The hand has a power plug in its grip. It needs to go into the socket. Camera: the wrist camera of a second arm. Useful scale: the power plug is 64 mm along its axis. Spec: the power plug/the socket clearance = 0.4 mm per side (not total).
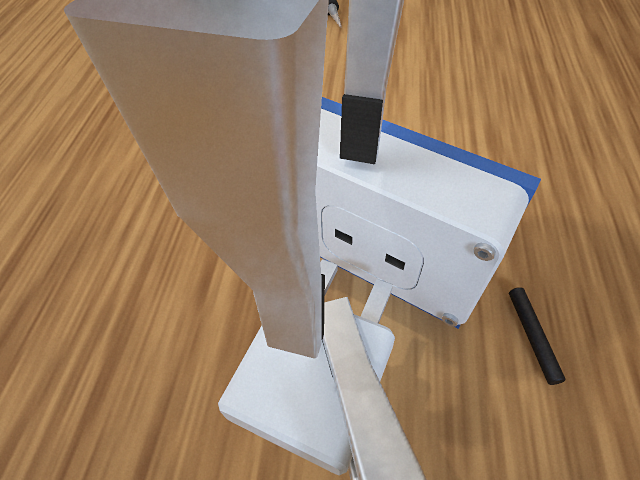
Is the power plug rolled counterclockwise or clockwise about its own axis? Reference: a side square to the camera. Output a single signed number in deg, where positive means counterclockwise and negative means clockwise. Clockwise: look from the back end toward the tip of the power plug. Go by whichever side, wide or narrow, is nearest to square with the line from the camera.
11
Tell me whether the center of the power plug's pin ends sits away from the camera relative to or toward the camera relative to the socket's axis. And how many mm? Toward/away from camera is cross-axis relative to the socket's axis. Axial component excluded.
4.5 mm away
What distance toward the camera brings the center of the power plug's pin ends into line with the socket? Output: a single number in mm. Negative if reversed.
4.5
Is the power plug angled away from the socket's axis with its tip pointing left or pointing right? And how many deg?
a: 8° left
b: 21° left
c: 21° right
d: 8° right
a
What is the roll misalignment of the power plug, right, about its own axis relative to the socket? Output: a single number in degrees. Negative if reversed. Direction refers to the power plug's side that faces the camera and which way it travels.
-1
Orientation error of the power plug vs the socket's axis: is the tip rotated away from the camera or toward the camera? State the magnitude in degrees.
2° away
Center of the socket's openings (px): (368, 249)
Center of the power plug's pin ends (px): (357, 273)
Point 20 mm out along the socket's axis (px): (341, 289)
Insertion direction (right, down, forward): [0.53, -0.69, 0.49]
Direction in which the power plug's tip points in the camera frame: [0.41, -0.74, 0.53]
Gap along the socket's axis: 9.1 mm
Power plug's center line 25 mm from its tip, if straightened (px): (321, 326)
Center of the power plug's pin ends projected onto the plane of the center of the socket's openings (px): (368, 256)
